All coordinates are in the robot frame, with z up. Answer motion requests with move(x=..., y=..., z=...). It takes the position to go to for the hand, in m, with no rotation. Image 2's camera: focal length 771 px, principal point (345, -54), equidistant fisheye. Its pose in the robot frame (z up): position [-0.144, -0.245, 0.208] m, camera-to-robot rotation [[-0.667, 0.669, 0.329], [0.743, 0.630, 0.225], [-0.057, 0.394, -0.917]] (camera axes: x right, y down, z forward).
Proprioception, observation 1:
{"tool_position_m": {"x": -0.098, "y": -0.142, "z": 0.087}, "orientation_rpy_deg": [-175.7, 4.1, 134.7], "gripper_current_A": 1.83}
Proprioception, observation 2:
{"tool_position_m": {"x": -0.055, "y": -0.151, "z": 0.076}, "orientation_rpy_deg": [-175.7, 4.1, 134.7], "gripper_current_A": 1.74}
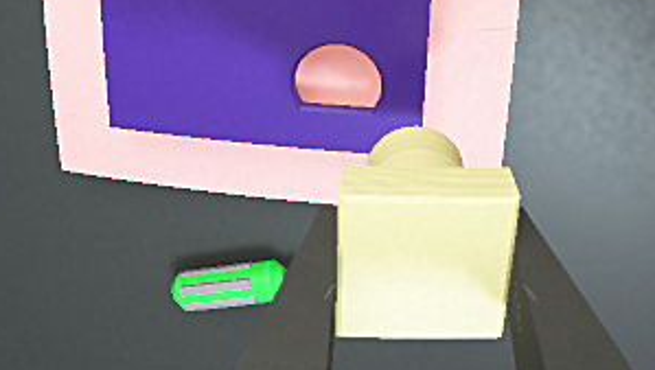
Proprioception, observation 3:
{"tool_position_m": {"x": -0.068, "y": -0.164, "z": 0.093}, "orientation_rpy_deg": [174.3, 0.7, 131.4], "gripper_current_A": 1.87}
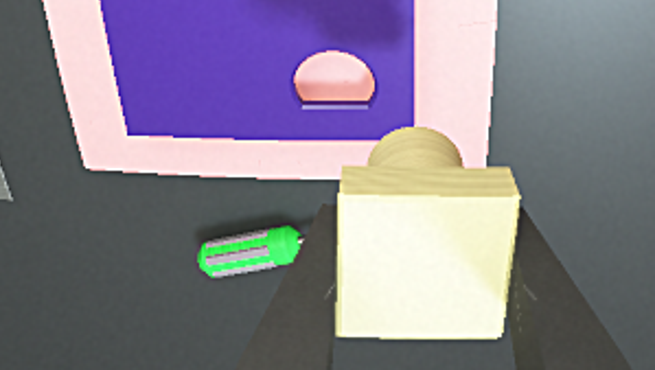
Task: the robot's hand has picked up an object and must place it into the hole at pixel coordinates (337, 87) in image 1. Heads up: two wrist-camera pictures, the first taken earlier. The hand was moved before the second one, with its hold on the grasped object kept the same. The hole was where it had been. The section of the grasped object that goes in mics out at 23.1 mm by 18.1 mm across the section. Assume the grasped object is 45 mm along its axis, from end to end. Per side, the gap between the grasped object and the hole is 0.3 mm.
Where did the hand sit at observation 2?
{"x": -0.055, "y": -0.151, "z": 0.076}
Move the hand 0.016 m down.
move(x=-0.068, y=-0.164, z=0.077)
